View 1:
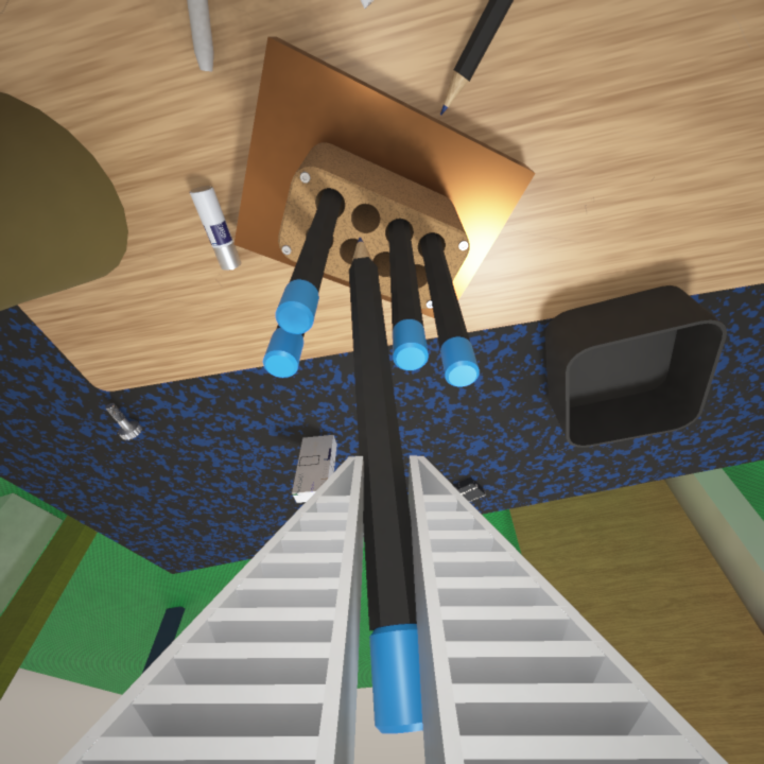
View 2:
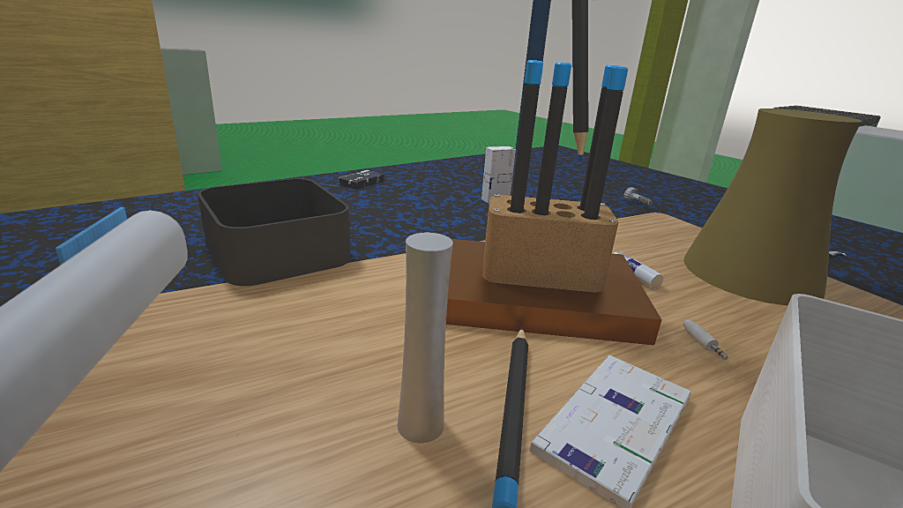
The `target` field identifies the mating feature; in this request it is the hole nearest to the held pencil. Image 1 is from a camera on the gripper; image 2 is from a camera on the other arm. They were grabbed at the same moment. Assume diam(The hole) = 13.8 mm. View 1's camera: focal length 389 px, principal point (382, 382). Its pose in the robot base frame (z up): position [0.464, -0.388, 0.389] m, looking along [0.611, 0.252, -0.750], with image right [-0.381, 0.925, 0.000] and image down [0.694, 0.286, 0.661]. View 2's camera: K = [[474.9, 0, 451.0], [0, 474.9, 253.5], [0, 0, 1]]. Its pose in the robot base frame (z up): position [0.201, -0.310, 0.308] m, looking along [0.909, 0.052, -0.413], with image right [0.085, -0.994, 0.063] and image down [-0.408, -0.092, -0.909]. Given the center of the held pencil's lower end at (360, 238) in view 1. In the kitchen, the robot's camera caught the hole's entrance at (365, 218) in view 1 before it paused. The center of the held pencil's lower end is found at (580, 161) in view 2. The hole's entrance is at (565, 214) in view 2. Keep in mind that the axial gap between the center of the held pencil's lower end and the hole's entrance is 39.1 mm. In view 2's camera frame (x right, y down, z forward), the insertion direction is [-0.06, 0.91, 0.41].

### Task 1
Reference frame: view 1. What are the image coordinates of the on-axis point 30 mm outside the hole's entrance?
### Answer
(363, 243)

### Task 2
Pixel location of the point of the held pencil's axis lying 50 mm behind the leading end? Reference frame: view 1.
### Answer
(368, 328)

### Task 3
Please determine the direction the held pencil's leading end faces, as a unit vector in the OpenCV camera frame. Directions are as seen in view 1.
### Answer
[-0.09, -0.79, 0.61]

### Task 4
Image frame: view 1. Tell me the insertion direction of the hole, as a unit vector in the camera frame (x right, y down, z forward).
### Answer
[0.00, -0.66, 0.75]

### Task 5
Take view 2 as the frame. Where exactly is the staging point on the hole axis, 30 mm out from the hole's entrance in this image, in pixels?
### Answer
(573, 172)

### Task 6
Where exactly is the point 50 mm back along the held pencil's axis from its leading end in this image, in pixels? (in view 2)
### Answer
(580, 82)

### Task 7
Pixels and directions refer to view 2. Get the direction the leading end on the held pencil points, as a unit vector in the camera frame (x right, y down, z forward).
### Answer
[0.08, 0.96, 0.27]

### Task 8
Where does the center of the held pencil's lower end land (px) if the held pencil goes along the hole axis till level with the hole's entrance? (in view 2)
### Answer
(571, 217)

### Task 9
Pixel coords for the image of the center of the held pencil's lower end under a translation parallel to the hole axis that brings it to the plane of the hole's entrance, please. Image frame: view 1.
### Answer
(363, 205)

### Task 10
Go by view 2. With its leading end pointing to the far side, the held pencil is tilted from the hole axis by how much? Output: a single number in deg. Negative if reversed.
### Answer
-6.4

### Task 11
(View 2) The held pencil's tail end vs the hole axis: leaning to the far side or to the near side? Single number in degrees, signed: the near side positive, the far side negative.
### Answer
-6.4

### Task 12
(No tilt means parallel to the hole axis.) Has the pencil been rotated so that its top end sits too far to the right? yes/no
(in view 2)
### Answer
no

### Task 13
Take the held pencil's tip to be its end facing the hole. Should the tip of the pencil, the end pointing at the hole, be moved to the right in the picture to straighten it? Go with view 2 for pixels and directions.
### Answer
No

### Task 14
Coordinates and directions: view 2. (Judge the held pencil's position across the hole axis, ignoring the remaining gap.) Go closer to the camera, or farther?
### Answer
Farther.

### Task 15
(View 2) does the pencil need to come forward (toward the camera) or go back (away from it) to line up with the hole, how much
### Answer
back, 4.5 mm
